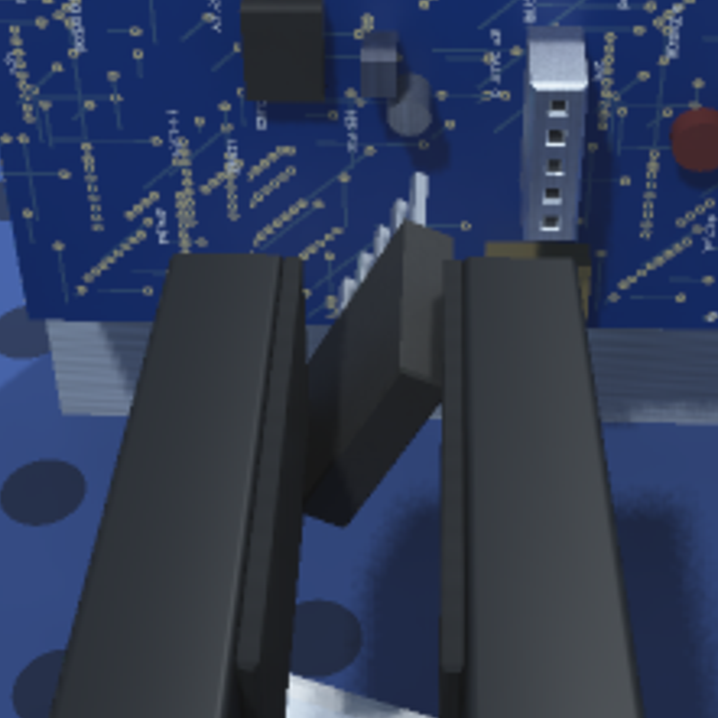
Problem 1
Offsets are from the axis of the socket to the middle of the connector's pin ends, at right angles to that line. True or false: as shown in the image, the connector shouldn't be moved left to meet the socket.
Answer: True
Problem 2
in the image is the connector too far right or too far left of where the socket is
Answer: too far left
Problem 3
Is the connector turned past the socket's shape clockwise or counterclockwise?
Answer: clockwise
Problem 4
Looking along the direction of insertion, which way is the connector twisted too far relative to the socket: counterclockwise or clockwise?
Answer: clockwise
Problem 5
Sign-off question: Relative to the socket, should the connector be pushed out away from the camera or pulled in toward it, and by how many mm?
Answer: Out away from the camera, 2.0 mm
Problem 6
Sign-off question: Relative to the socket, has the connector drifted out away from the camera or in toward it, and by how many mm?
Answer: In toward the camera, 2.0 mm
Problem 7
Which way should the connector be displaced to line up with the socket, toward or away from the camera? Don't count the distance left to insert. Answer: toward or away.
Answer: away
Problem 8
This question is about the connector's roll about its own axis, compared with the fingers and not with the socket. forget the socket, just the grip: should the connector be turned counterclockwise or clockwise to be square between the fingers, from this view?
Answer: counterclockwise
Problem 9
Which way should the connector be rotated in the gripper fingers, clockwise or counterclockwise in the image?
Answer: Counterclockwise
